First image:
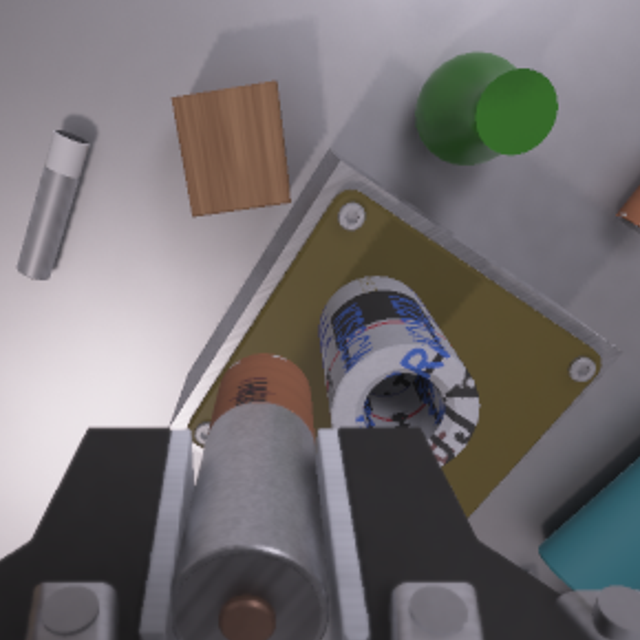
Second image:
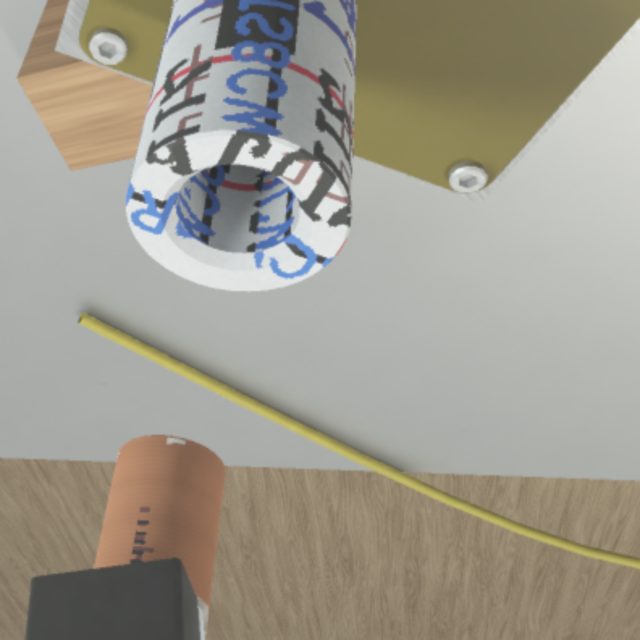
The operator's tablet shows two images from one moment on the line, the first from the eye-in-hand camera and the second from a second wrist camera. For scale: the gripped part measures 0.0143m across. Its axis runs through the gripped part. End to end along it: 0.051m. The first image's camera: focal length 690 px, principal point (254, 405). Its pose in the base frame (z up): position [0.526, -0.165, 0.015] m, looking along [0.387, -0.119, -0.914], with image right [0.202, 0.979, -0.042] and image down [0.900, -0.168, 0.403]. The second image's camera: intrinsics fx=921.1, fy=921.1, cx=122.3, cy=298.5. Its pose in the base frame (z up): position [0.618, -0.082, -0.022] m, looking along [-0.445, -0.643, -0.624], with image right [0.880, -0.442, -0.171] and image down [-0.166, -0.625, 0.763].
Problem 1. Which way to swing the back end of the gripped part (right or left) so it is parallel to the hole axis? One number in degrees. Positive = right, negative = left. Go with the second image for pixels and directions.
0

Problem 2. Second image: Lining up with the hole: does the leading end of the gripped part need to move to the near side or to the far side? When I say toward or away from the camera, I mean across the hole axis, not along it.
near side

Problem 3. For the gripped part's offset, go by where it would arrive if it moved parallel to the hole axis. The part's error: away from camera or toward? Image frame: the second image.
Away from the camera.
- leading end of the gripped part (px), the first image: (264, 396)
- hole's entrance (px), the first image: (405, 414)
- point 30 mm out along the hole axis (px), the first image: (437, 501)
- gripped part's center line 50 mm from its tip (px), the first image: (247, 615)
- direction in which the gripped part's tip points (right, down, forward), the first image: [0.04, -0.40, 0.92]
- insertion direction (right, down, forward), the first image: [0.04, -0.40, 0.91]
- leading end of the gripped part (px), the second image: (171, 462)
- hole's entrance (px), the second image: (235, 220)
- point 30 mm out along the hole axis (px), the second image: (207, 432)
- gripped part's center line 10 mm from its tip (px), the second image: (160, 532)
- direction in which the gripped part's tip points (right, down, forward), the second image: [0.18, -0.76, 0.62]
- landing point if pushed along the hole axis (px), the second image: (189, 349)
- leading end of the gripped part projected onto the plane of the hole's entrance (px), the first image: (267, 355)

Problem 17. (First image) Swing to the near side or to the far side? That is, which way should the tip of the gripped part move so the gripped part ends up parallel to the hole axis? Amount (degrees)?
0 deg
